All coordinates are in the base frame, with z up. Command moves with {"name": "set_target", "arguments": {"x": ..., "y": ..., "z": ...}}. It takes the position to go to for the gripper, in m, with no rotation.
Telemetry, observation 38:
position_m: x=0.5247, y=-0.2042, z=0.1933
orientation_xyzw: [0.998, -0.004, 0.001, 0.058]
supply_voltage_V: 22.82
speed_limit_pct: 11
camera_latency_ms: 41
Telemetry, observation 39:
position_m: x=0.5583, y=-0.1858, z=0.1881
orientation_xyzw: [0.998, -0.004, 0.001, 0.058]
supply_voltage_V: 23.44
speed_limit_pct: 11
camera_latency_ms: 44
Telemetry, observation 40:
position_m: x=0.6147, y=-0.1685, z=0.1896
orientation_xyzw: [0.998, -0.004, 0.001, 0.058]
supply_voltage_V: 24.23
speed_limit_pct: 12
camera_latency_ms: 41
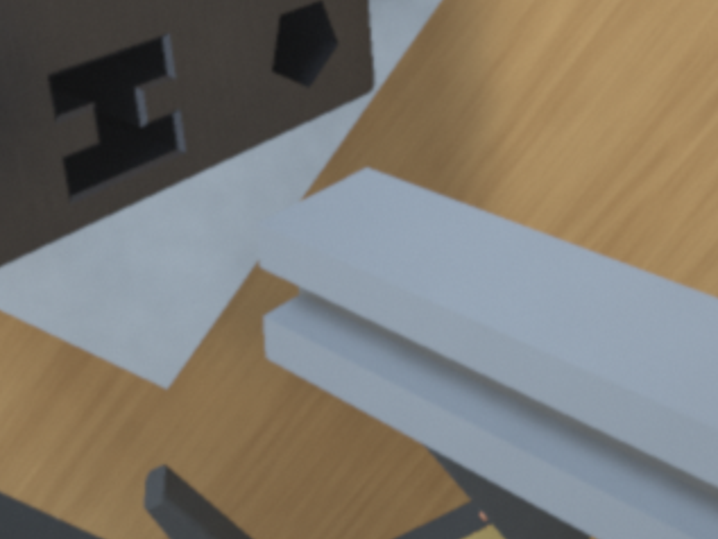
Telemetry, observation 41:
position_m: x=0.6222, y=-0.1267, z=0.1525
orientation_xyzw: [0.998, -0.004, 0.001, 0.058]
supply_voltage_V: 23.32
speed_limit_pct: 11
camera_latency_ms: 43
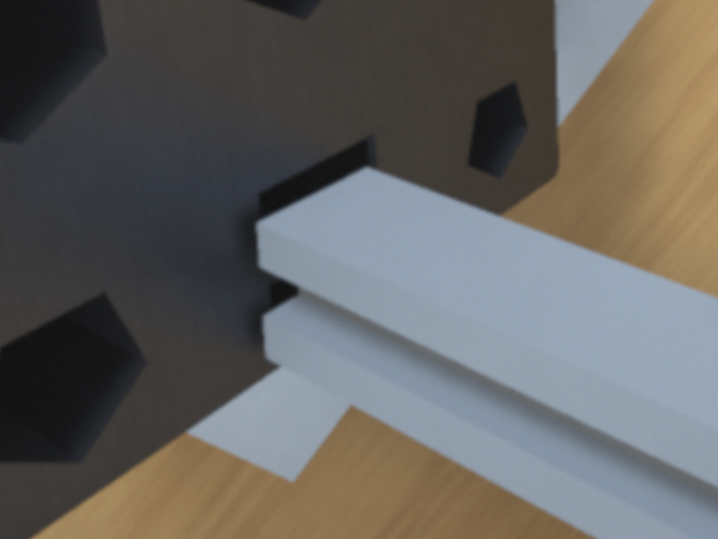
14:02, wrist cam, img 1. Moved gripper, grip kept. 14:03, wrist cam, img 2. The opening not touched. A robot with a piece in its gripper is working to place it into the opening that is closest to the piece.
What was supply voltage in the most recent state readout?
23.32 V
